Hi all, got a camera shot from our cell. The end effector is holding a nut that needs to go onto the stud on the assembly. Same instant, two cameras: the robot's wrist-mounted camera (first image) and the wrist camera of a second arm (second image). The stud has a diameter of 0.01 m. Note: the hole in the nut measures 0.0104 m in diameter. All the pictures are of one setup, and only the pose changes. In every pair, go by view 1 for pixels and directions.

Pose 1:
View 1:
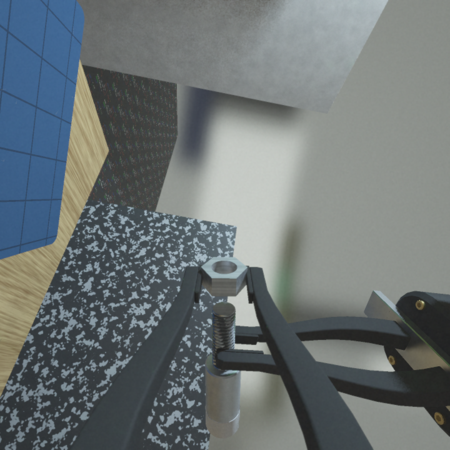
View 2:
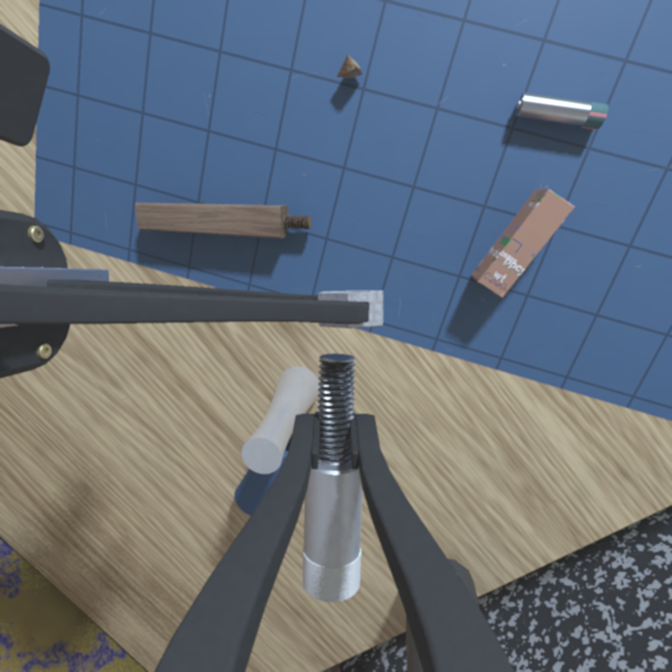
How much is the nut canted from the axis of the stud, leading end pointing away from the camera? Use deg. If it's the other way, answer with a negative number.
3
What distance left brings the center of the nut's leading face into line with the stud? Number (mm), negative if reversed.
0.0
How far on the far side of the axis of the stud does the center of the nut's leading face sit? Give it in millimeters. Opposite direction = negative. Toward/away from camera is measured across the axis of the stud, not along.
3.7
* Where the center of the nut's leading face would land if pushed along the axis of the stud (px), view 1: x=223, y=302
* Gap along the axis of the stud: 8.7 mm

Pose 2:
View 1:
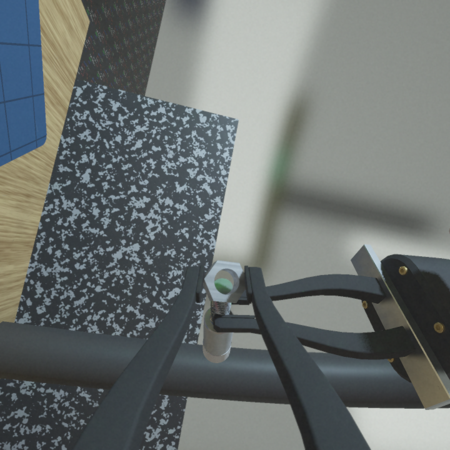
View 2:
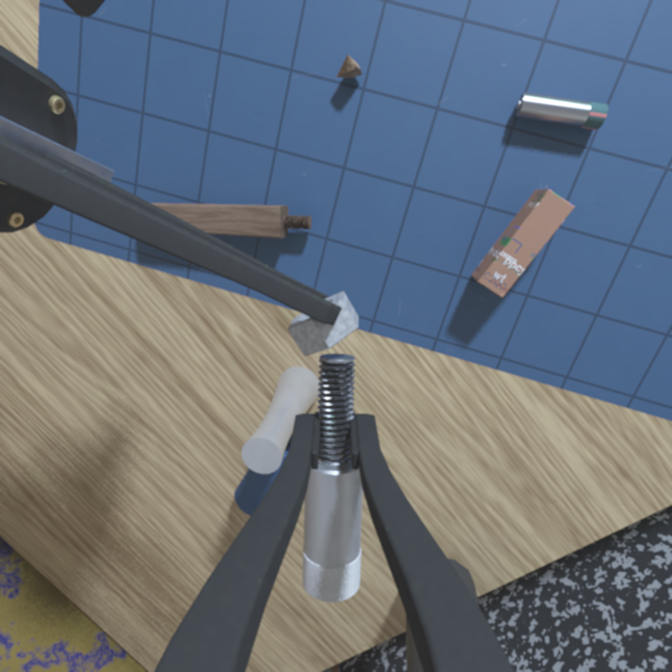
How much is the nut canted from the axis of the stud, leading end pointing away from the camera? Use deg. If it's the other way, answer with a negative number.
31
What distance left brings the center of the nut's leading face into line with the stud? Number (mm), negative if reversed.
-0.3
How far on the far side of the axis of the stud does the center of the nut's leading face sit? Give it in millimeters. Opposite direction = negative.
-1.4
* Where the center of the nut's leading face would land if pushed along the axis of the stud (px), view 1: x=221, y=289
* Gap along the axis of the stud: 5.2 mm

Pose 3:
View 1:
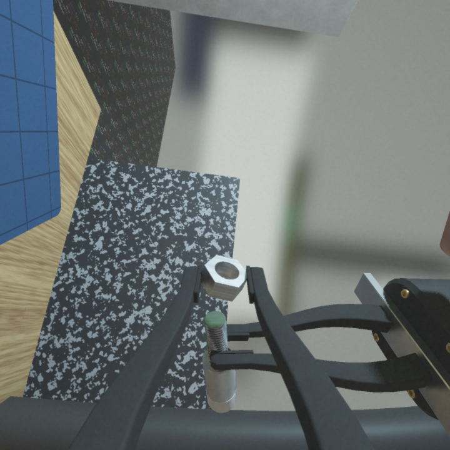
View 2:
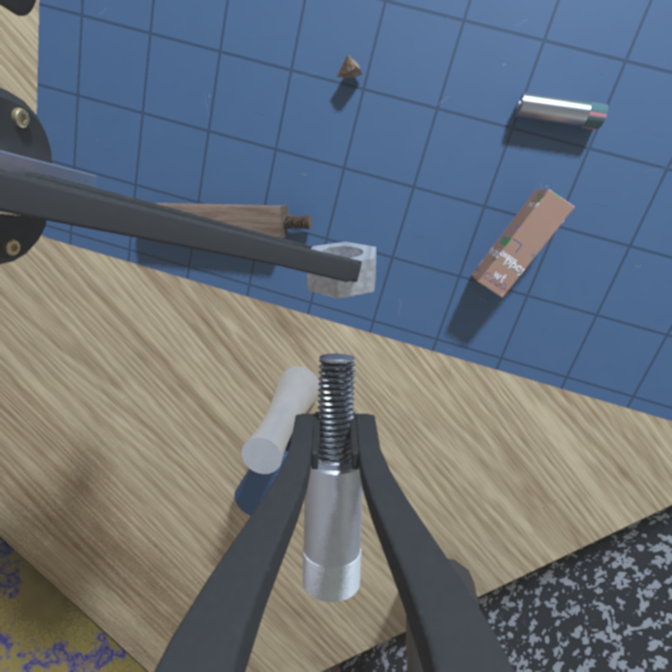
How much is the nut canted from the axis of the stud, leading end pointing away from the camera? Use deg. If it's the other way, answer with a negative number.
2
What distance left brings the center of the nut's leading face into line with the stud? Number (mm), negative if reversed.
3.7
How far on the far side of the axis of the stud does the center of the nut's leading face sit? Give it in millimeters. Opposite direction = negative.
1.1
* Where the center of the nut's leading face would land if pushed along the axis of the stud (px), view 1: x=223, y=316
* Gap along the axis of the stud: 19.0 mm

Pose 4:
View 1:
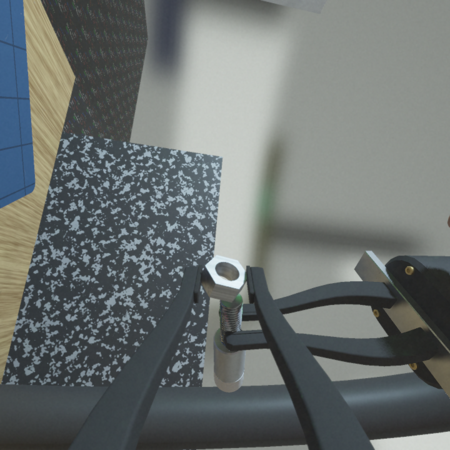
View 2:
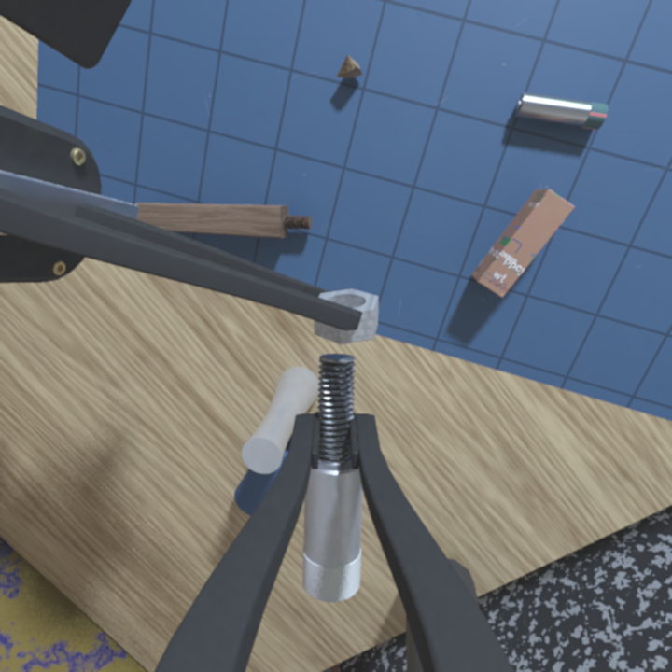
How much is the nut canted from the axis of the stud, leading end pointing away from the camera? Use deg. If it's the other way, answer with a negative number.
-1
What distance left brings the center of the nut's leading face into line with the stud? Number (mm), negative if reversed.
-4.6
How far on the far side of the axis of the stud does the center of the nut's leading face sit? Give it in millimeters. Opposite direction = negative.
1.6
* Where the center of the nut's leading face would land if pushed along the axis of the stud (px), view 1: x=220, y=295
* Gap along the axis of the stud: 6.6 mm
